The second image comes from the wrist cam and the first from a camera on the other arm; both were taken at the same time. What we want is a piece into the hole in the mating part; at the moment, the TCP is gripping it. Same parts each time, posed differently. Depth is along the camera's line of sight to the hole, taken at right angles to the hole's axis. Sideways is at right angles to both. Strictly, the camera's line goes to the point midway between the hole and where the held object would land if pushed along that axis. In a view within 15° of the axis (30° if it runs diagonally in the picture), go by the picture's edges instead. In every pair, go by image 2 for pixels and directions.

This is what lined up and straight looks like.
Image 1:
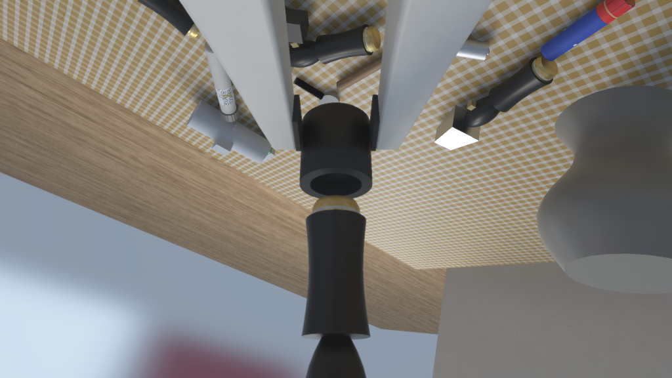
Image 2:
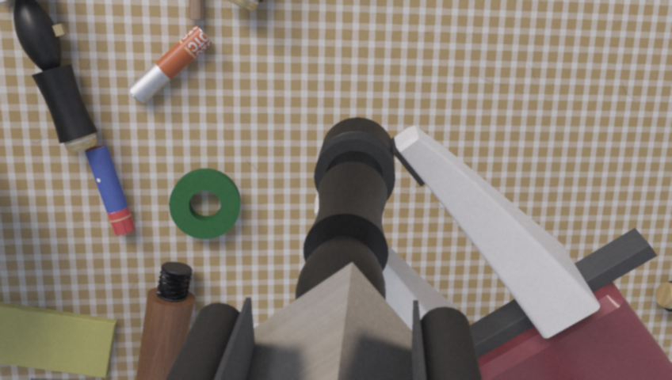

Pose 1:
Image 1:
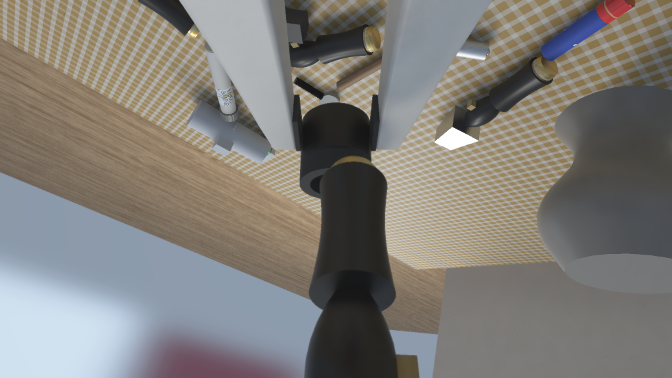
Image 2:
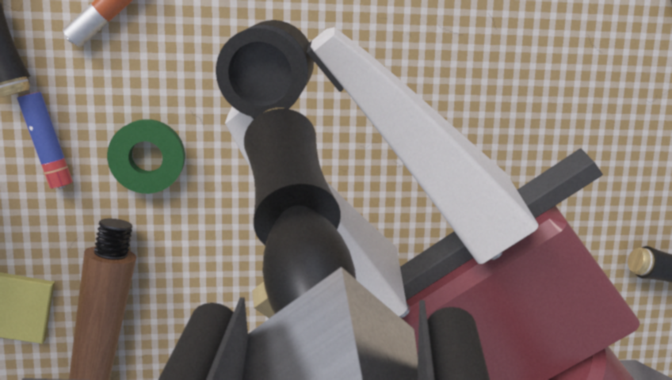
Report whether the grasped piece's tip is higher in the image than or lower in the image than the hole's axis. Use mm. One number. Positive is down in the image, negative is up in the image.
13.6
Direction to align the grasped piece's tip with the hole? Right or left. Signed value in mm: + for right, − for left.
-4.6
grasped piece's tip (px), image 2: (277, 130)
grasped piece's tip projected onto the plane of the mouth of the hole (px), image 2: (279, 127)
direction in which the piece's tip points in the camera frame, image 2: [-0.18, -0.57, 0.80]

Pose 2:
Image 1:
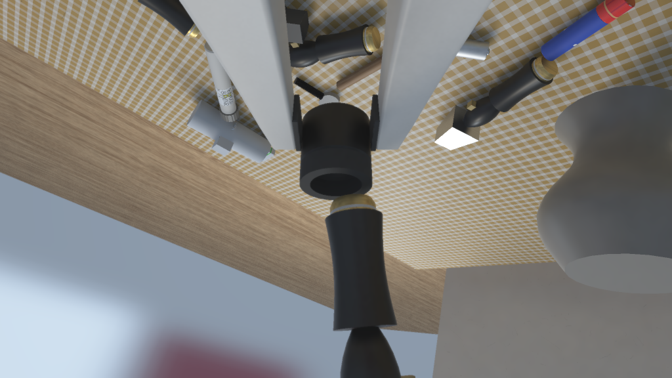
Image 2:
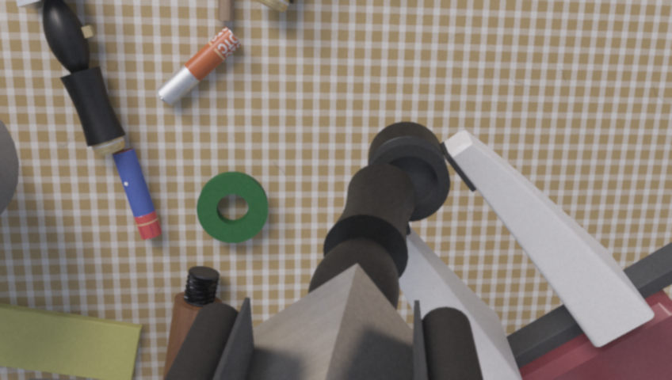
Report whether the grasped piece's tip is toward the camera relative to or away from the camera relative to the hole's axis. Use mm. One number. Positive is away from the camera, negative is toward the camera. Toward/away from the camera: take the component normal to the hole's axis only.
-0.7
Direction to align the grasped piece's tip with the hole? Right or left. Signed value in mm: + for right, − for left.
6.6
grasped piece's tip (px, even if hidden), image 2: (383, 188)
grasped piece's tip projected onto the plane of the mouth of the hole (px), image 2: (383, 183)
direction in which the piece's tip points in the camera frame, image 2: [0.17, -0.37, 0.91]

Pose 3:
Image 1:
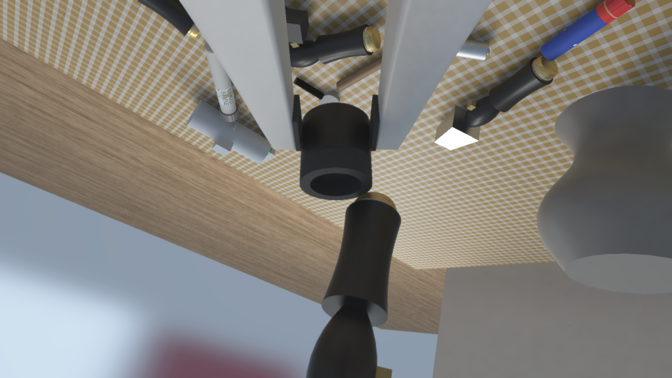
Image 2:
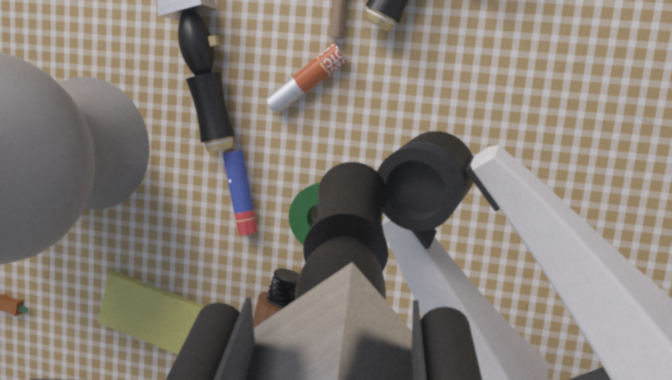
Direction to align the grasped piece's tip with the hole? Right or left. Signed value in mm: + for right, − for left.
16.4
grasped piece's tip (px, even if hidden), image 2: (353, 186)
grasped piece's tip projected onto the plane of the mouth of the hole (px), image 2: (356, 184)
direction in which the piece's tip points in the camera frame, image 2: [0.07, -0.37, 0.93]

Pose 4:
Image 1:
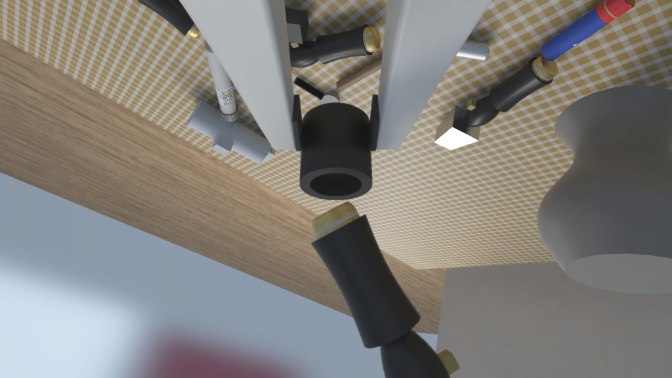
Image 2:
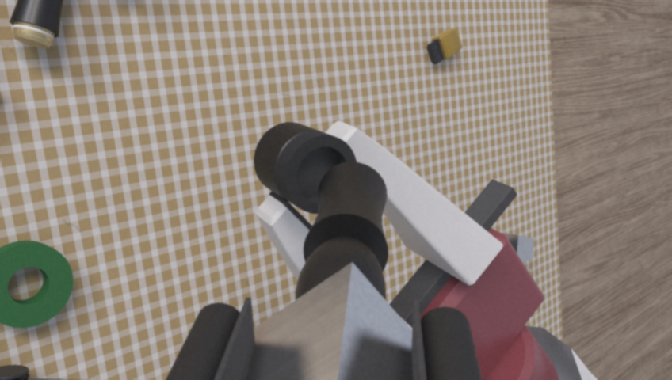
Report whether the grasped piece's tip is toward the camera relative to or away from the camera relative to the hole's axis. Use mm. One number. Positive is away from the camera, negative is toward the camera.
4.0
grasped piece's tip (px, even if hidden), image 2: (353, 186)
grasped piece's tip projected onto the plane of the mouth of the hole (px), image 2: (334, 177)
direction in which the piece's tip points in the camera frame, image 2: [0.07, -0.37, 0.93]
